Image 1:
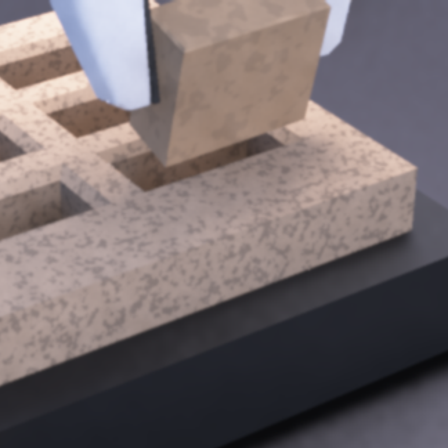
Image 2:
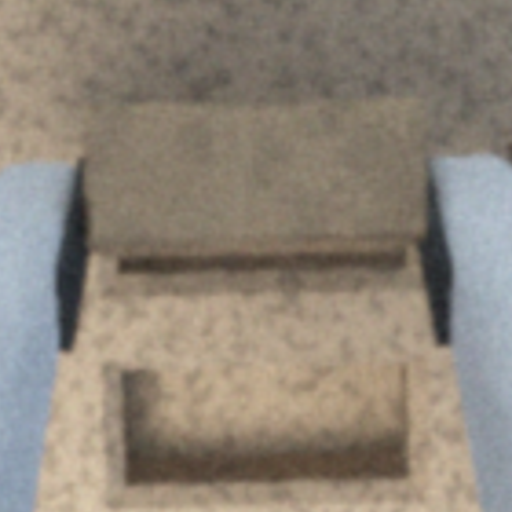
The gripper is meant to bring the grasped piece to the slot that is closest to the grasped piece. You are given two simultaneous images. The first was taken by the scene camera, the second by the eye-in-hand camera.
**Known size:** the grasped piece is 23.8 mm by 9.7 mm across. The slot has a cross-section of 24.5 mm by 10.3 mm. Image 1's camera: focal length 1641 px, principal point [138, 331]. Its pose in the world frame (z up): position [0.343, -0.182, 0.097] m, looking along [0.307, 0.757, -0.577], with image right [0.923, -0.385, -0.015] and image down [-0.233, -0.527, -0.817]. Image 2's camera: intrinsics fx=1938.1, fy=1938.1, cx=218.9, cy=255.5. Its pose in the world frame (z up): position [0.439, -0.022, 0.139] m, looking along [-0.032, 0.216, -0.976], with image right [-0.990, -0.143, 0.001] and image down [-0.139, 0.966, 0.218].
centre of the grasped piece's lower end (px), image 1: [217, 123]
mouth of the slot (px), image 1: [199, 146]
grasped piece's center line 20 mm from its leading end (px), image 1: [238, 11]
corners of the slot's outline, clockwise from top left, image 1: [109, 154], [247, 110], [288, 137], [147, 184]
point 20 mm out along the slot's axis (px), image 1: [200, 18]
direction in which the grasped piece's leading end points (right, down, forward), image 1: [-0.10, 0.66, 0.75]
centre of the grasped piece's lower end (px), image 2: [246, 193]
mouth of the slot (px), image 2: [261, 214]
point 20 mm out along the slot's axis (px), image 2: [267, 269]
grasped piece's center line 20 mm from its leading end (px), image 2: [255, 172]
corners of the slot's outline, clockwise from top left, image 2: [111, 156], [409, 149], [409, 272], [116, 279]
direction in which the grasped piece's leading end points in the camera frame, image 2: [-0.02, 0.04, 1.00]
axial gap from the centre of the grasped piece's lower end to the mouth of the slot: 4.4 mm
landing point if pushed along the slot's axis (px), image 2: [245, 183]
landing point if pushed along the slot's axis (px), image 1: [217, 151]
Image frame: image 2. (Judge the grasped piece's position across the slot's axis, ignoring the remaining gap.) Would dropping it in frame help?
Yes
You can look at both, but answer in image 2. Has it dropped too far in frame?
No
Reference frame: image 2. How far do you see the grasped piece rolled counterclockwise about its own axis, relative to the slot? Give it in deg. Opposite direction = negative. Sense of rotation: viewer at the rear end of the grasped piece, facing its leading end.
0
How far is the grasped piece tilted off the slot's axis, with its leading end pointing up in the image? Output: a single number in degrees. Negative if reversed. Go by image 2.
-15
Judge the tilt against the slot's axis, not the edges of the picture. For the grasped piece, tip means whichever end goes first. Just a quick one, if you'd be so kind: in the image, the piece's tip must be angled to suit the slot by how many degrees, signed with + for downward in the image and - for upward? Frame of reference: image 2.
-15°
